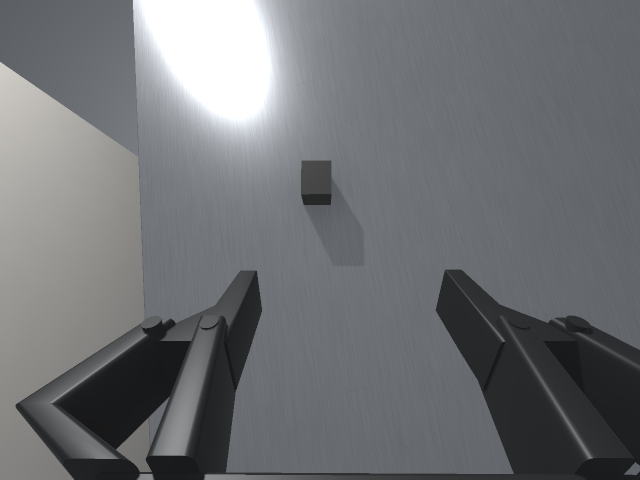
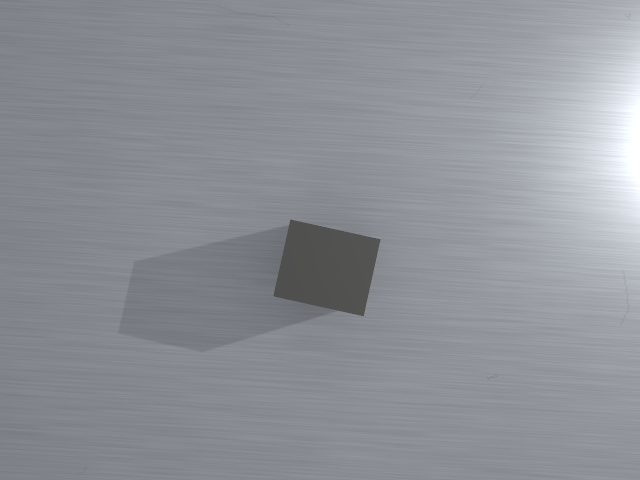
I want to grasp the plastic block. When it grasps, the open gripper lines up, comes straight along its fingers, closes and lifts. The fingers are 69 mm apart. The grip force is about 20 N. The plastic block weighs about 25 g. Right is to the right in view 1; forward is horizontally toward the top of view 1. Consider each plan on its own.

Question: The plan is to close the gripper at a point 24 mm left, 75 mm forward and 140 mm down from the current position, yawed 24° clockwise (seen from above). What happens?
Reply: It slips out as the fingers close.

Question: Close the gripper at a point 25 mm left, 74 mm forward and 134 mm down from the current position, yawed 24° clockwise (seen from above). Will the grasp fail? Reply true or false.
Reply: true

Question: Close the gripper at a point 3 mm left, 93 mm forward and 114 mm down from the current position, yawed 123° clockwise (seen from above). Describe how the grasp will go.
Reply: It slips out of the fingers as they lift.

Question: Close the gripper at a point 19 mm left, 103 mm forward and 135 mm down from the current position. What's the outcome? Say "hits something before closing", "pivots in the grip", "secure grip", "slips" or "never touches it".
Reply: secure grip

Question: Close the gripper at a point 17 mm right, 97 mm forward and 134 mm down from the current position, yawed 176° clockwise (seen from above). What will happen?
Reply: A finger hits the plastic block on the way in.

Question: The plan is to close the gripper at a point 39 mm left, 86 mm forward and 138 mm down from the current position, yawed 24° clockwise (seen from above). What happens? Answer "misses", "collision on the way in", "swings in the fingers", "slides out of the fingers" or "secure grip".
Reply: slides out of the fingers

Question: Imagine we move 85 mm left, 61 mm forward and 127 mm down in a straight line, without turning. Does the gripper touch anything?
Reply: No

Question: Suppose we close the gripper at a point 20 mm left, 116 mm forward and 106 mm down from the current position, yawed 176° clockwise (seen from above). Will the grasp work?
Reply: No

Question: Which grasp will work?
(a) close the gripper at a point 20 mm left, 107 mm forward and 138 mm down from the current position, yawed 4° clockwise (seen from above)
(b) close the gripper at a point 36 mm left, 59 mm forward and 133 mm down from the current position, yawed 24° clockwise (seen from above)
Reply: (a)
